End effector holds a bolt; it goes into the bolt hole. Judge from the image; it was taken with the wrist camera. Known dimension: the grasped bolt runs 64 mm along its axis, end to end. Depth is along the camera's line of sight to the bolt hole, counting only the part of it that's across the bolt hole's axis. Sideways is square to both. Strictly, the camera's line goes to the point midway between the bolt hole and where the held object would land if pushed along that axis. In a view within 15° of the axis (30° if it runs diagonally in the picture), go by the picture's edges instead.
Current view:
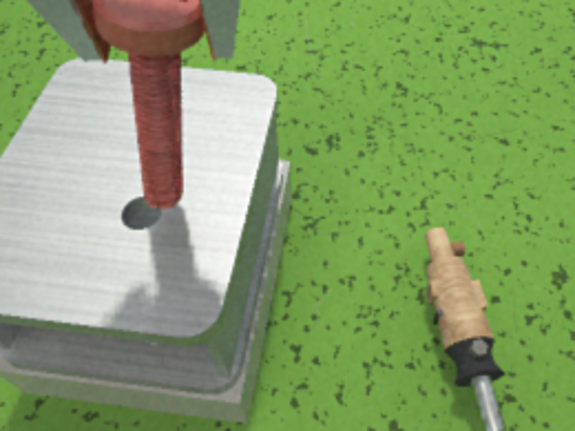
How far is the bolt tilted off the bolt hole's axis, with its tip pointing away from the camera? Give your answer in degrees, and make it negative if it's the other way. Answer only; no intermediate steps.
6
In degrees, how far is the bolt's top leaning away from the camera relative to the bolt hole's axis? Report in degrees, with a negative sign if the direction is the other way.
-6
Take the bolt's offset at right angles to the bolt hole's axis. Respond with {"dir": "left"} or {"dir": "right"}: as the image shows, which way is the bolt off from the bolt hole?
{"dir": "right"}
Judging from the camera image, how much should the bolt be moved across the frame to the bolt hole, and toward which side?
6.8 mm toward the left
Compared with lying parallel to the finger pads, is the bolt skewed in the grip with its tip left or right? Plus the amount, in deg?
left, 10 degrees
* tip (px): [163, 193]
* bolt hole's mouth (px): [141, 212]
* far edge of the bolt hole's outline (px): [135, 198]
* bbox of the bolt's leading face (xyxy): [144, 178, 182, 209]
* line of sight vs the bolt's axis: 32 degrees
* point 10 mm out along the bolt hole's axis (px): [131, 191]
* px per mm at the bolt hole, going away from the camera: 3.0
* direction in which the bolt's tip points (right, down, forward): [-0.20, 0.60, 0.77]
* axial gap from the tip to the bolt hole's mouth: 0.0066 m
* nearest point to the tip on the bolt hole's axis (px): [135, 198]
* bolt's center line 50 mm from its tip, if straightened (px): [107, 43]
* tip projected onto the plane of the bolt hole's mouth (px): [168, 207]
